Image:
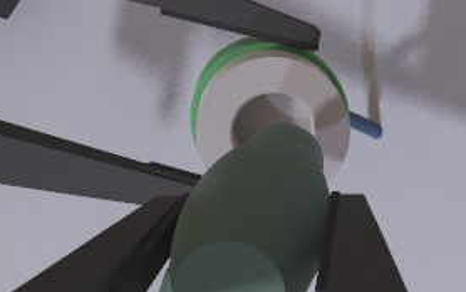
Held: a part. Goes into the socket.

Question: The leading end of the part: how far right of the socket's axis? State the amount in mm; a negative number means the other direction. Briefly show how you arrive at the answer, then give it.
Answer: Tip at (284, 160), socket at (274, 133)
Gap along the axis ≈ 9.9 mm
Pushed straight in, it lands at (281, 146)
Its miss has a component of 5.7 px right
Scale that way ≈ 5.26 px/mm
Offset = 5.7 / 5.26 = 1.1 mm
Answer: 1.1
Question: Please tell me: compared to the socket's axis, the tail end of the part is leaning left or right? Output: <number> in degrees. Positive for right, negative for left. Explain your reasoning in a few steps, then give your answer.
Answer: Tip at (284, 160)
50 mm back along its center line: (238, 270)
If it were straight, that would be at (312, 271)
The difference has a component of 73.5 px left
At about 8.56 px/mm, that's 73.5 / 8.56 = 8.6 mm
Its tail end leans asin(8.6 / 50) = 10° that way, so its tip points right
Answer: -10
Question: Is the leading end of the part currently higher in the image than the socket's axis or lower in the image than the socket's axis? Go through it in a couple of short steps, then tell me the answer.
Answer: Tip at (284, 160), socket at (274, 133)
Gap along the axis ≈ 9.9 mm
Pushed straight in, it lands at (281, 146)
Its miss has a component of 13.7 px down in the image
Scale that way ≈ 5.05 px/mm
Offset = 13.7 / 5.05 = 2.7 mm
Answer: lower
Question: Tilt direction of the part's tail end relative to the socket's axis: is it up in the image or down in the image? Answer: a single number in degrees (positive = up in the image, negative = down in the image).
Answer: 1
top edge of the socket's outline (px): (272, 93)
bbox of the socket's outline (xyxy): [232, 93, 315, 172]
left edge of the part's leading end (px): (247, 161)
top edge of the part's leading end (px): (282, 123)
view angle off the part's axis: 16°
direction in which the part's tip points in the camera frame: [-0.06, -0.30, 0.95]
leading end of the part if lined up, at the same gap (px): (277, 146)
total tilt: 10°
